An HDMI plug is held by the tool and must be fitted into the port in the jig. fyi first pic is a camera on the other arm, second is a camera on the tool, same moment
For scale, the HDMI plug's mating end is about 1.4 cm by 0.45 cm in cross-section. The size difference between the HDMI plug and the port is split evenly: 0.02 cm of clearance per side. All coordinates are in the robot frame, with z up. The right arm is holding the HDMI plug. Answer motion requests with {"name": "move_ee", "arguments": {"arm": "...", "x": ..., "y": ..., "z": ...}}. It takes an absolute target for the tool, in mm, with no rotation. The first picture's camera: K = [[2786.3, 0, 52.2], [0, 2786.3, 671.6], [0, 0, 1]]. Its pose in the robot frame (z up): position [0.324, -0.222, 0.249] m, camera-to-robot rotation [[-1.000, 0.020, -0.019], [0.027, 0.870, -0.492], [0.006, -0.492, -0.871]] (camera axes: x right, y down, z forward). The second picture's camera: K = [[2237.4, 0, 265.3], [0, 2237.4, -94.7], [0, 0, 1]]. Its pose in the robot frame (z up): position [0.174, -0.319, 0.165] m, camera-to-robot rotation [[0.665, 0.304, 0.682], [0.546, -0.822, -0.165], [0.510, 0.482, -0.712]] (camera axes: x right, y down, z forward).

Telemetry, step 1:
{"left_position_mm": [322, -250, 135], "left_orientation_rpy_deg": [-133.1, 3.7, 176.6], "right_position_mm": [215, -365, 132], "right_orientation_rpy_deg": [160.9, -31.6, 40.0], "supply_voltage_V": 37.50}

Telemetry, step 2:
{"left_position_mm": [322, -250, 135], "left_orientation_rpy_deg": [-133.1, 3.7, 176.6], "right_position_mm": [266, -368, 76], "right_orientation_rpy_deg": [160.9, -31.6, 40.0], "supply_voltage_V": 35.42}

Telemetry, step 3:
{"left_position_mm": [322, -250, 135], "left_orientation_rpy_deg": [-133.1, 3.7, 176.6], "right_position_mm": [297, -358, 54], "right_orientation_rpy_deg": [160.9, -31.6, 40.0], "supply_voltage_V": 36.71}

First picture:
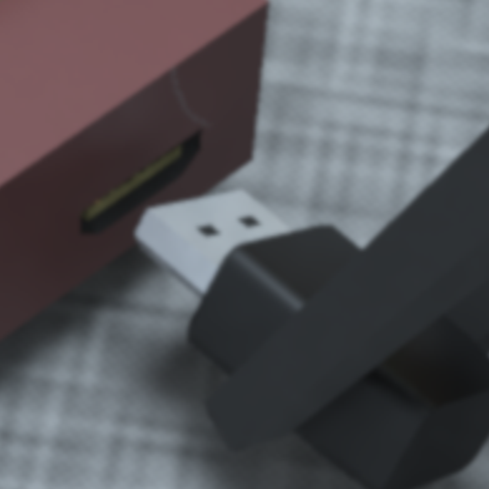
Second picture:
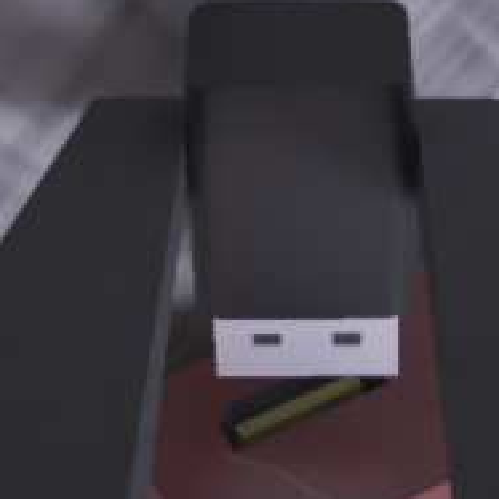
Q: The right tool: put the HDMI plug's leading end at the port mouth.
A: {"name": "move_ee", "arguments": {"arm": "right", "x": 300, "y": -362, "z": 53}}
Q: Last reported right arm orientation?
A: [160.9, -31.6, 40.0]
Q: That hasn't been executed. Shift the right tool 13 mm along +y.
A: {"name": "move_ee", "arguments": {"arm": "right", "x": 297, "y": -345, "z": 54}}
